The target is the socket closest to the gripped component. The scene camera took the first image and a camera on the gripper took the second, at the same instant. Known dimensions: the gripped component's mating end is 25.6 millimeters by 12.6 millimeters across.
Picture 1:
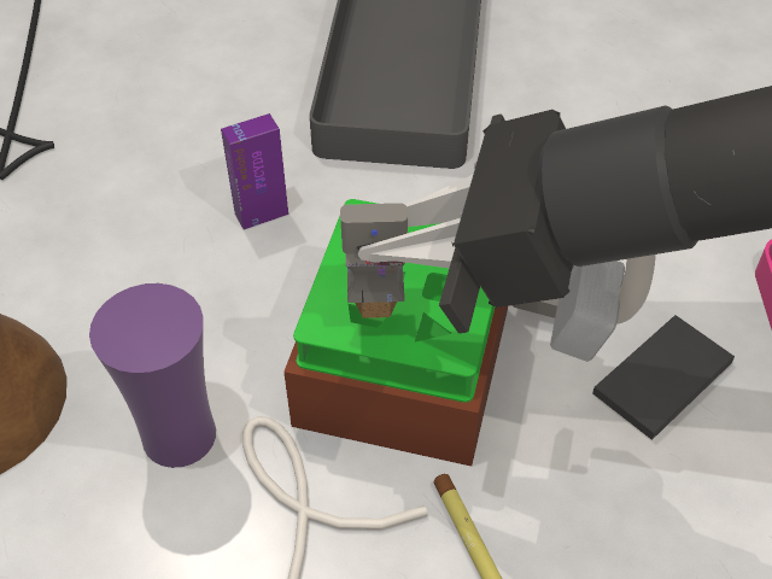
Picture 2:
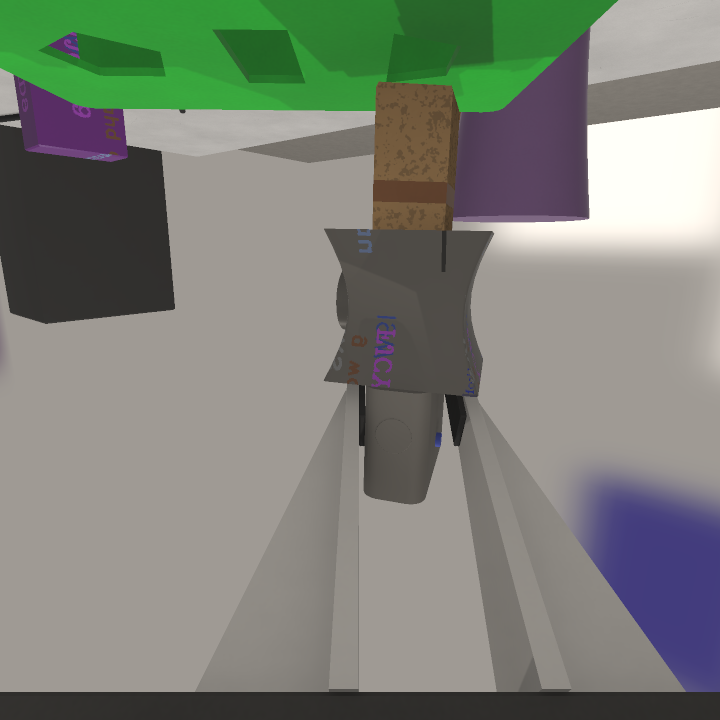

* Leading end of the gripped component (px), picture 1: (376, 309)
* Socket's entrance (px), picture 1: (366, 316)
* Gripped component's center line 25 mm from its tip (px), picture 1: (375, 280)
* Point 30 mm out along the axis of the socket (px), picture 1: (365, 282)
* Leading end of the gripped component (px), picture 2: (423, 99)
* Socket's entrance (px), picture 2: (421, 61)
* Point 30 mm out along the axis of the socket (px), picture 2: (415, 218)
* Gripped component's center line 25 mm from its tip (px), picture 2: (417, 233)
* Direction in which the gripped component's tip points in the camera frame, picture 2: [0.02, -0.97, -0.25]
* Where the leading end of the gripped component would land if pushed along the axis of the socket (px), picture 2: (425, 50)
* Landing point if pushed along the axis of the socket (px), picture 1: (376, 318)
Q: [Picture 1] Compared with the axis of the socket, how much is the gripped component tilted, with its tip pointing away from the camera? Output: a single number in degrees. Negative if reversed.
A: -1
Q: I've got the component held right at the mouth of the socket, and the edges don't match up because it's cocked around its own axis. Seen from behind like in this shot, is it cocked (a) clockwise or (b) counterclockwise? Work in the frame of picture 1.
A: b
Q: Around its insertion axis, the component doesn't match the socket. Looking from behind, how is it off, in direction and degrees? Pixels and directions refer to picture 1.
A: Counter-clockwise by 16°
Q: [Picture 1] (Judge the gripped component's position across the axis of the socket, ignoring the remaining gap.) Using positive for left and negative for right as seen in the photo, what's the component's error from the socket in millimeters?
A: -5.4 mm
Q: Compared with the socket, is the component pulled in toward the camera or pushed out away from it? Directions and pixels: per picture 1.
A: Pulled in
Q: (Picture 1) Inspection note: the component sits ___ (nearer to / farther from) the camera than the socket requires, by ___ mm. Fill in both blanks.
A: Nearer to, 1.7 mm
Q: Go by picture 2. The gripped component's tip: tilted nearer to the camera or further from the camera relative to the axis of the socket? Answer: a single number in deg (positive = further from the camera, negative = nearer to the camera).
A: 0
